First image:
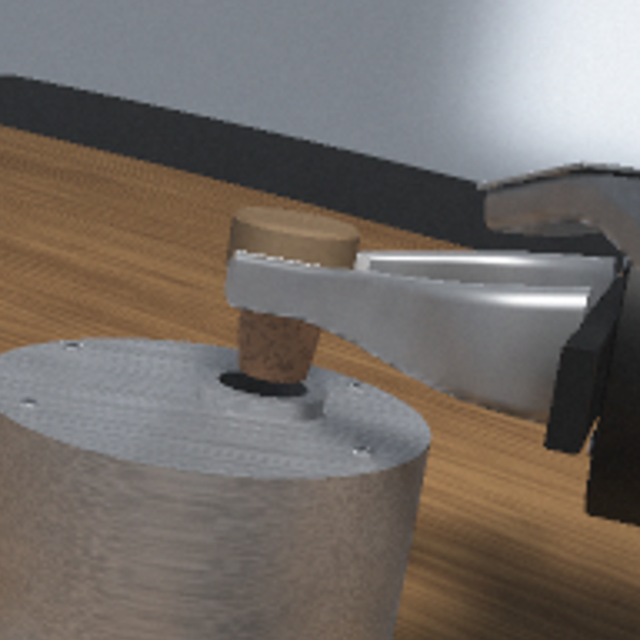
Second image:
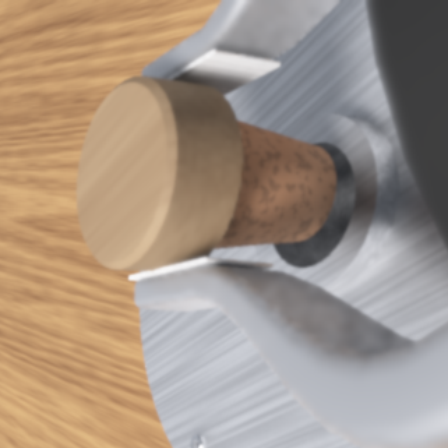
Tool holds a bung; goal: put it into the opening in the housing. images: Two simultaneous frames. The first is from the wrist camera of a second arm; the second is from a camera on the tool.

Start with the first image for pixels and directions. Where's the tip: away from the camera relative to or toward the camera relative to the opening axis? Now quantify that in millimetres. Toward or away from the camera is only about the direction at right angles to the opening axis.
away, 1.1 mm

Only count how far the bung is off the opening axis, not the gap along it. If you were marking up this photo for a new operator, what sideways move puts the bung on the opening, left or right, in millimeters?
Left, 1.6 mm

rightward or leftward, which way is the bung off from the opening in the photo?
rightward

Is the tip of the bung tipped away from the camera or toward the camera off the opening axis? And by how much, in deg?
away, 1 degree

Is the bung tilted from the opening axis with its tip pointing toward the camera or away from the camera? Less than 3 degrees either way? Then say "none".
none

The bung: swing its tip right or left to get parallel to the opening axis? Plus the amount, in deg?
right, 1 degree
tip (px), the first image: (272, 371)
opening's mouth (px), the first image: (263, 383)
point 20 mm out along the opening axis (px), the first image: (276, 295)
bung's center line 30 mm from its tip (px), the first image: (294, 238)
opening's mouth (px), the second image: (309, 206)
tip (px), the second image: (301, 193)
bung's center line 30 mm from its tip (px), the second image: (141, 177)
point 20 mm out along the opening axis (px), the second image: (205, 194)
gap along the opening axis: 2.7 mm
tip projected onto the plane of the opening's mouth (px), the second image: (314, 195)
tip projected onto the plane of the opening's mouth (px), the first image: (270, 383)
